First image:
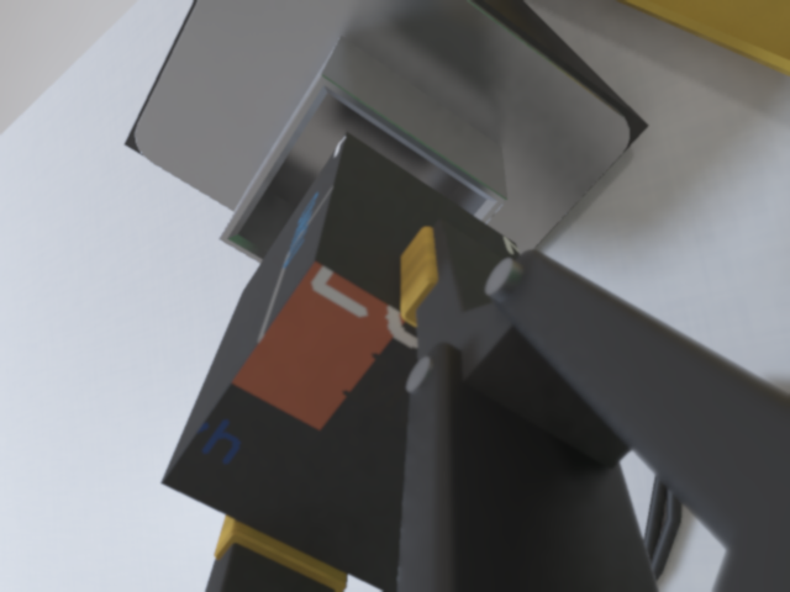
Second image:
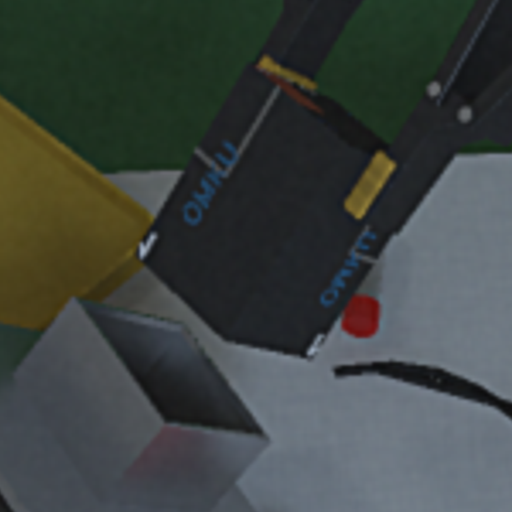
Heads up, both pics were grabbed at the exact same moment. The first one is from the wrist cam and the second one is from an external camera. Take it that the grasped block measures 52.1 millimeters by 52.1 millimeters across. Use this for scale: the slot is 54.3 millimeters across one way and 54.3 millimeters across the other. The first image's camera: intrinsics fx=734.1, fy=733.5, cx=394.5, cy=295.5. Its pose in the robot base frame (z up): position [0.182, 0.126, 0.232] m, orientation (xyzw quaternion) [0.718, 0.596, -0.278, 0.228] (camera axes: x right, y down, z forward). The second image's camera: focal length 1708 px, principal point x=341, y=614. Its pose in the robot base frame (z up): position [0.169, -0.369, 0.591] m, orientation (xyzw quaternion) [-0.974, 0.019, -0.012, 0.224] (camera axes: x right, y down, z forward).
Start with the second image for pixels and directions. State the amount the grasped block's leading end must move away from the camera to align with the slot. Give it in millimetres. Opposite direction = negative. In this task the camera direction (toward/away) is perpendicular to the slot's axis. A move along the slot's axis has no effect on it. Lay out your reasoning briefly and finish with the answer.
The second image: leading end at x=223, y=308, slot at x=175, y=370
The first image: leading end at x=376, y=266, slot at x=357, y=220
Let g be the gap along the axis, d the offset away from the second image's camera, and s the offset to the right in the second image
s ≈ -0.8 mm
In the second image it looks 27.9 mm out along the axis: 0.93 g + 0.37 d = 27.9
In the first image it looks 7.9 mm across the axis (right is positive): 0.97 d + 0.24 s = 7.9
Solving: g = 26.7 mm, d = 8.3 mm
Answer: -8.3
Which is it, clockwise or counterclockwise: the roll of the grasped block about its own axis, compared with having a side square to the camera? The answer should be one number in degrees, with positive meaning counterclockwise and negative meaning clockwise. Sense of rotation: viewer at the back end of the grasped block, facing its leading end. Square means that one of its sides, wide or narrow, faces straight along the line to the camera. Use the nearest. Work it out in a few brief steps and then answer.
Across its leading end, its midline runs from x=180, y=267 to x=269, y=351
Square to the camera, that would run from x=161, y=267 to x=285, y=348
So it's rolled about 36° clockwise
Answer: -36
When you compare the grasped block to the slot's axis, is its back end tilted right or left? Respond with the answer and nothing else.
Left
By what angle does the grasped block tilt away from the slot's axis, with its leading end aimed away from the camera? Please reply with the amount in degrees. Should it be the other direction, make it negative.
-4
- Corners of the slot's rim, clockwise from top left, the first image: x=326, y=95, x=487, y=202, x=383, y=324, x=235, y=237
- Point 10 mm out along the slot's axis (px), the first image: x=353, y=237
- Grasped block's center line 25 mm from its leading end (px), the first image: x=374, y=311
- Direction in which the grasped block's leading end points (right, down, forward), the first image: [0.00, -0.45, 0.89]
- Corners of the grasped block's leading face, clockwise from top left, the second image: x=133, y=254, x=223, y=278, x=311, y=360, x=223, y=341
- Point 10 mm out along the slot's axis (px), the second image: x=192, y=350
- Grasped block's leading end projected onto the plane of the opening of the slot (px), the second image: x=179, y=362
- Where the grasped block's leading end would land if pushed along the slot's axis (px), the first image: x=385, y=219
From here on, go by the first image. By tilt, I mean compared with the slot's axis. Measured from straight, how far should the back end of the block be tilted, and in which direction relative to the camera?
8°, away from the camera
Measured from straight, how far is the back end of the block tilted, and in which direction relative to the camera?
8°, toward the camera
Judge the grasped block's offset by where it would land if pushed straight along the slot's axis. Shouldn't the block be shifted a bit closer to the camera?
No
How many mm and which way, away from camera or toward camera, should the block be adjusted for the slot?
2.5 mm away from the camera.
